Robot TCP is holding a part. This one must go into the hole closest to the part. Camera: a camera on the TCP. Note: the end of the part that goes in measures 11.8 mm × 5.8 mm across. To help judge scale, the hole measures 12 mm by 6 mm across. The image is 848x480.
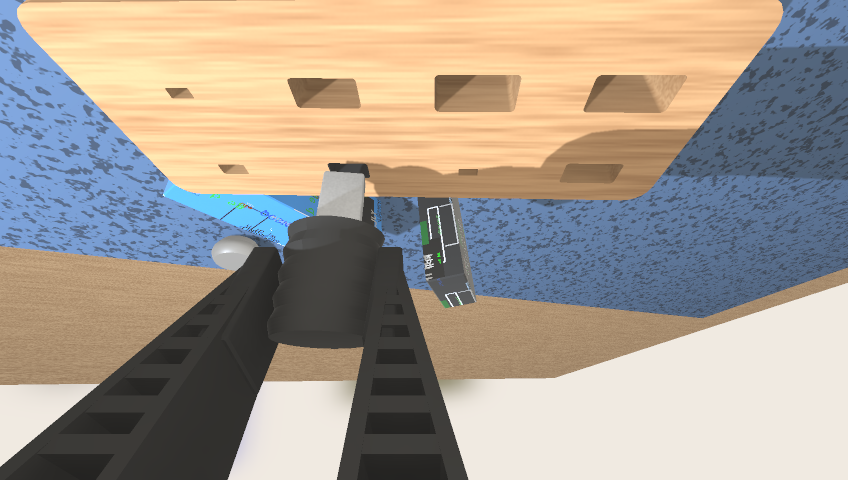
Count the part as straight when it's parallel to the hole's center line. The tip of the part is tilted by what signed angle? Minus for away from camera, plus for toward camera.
+3°

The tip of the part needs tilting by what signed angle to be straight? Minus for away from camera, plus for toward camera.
-3°

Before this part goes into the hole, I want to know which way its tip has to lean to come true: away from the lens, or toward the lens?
Away from the lens

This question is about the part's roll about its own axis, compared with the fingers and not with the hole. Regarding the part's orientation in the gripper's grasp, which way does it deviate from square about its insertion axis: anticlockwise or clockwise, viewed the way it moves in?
Clockwise

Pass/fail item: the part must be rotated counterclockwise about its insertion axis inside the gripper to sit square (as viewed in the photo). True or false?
True

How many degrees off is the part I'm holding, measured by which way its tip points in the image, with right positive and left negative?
-3°

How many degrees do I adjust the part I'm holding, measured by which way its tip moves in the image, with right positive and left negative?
3°

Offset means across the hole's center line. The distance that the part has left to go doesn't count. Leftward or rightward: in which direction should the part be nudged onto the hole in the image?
Rightward

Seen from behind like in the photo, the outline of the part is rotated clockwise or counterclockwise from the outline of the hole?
clockwise

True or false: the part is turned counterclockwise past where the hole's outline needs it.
False

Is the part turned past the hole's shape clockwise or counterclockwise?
clockwise

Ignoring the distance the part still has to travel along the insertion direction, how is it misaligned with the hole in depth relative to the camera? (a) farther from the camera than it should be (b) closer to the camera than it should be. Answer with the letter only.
b

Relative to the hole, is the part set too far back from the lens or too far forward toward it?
Too far forward toward the lens, 3.5 mm.
